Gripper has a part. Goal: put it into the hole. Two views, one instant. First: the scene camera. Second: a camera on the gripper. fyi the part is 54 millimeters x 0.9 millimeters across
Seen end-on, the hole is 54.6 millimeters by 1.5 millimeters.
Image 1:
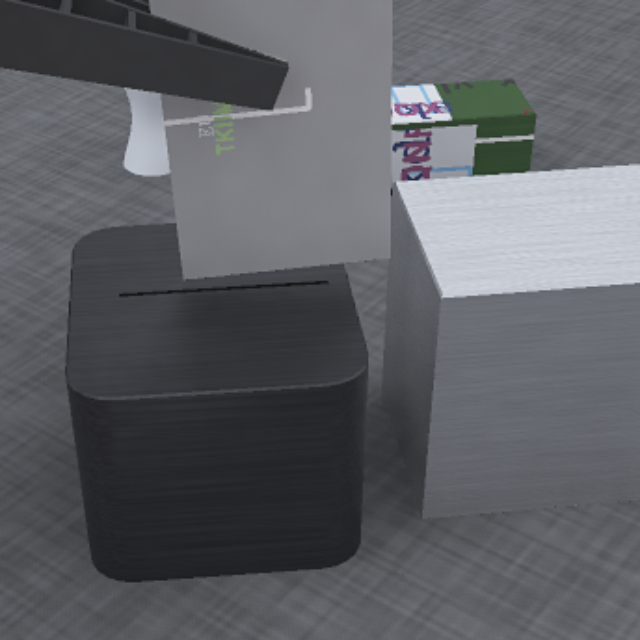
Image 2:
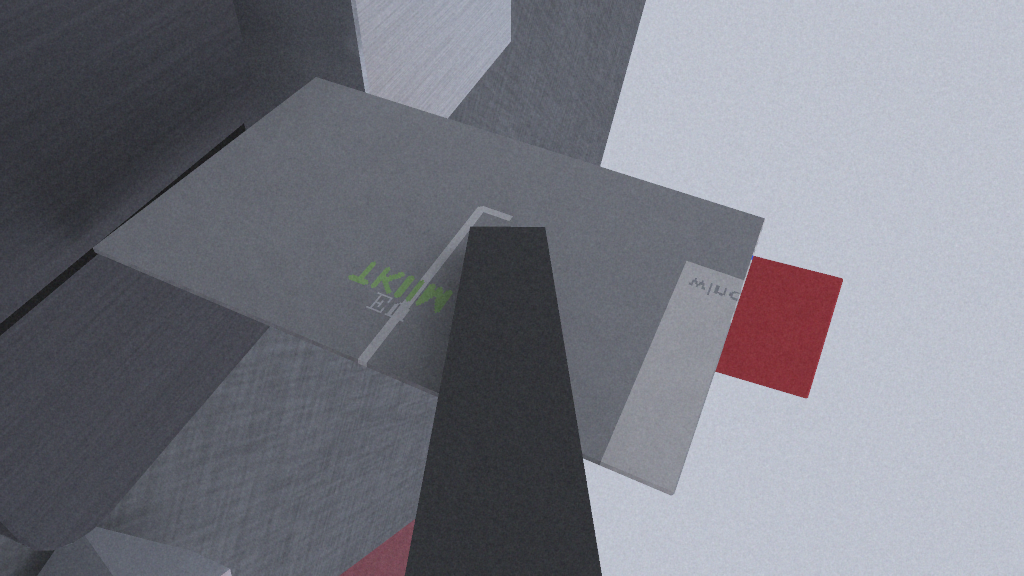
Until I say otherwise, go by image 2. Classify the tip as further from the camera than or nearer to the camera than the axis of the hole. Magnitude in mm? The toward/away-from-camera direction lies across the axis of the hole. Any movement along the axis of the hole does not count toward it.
further, 10.0 mm
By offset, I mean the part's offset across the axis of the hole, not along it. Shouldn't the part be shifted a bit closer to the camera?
Yes
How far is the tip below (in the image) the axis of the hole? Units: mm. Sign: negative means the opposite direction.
-13.5
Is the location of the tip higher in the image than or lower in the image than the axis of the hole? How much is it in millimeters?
higher, 13.5 mm
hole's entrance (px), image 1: [224, 288]
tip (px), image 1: [286, 268]
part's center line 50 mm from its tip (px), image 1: [276, 90]
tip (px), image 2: [219, 151]
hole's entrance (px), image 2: [137, 215]
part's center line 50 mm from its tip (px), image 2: [491, 249]
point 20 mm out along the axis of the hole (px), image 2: [245, 248]
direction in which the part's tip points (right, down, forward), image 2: [-0.91, -0.34, 0.25]
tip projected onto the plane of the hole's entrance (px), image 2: [202, 147]
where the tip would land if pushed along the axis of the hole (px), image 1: [286, 280]
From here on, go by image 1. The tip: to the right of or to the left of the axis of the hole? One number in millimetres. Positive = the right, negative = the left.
16.4
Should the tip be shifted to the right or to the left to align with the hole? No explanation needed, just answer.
left
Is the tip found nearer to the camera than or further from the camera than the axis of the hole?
further
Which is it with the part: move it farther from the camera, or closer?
Move it closer to the camera, 3.5 mm.
